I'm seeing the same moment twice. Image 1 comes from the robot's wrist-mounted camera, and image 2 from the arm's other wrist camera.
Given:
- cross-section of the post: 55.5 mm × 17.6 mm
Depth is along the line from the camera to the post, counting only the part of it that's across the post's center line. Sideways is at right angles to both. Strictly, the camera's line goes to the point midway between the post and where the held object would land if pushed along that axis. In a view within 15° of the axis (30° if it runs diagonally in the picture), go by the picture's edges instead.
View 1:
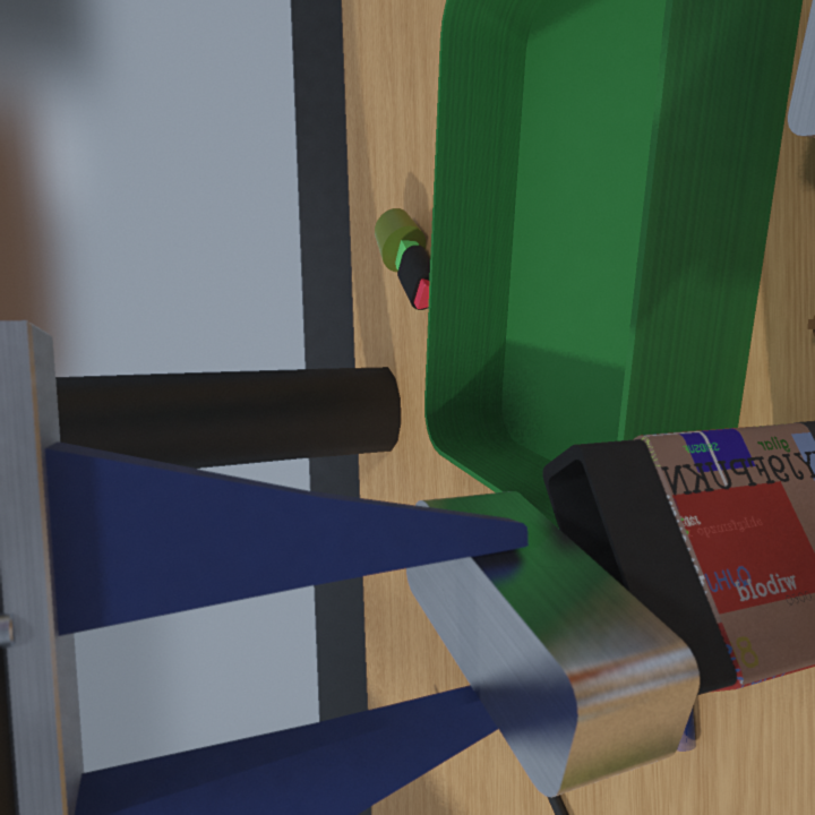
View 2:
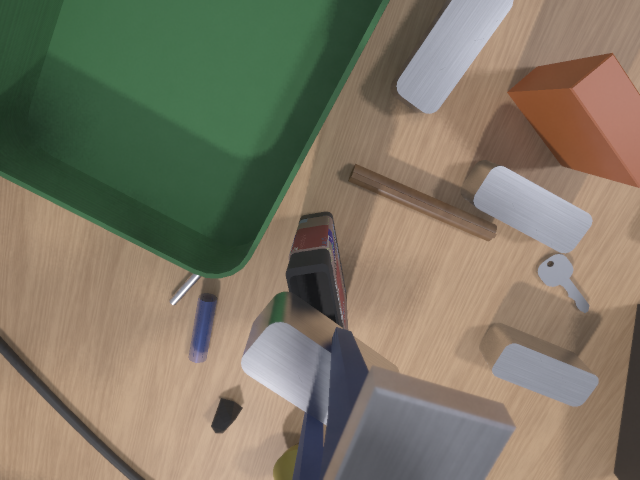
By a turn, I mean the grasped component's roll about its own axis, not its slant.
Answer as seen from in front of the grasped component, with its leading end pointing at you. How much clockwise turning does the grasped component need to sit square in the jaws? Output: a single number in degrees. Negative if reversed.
20
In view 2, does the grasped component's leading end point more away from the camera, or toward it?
away
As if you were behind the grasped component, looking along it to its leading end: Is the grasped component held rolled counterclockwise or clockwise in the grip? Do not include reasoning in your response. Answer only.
clockwise
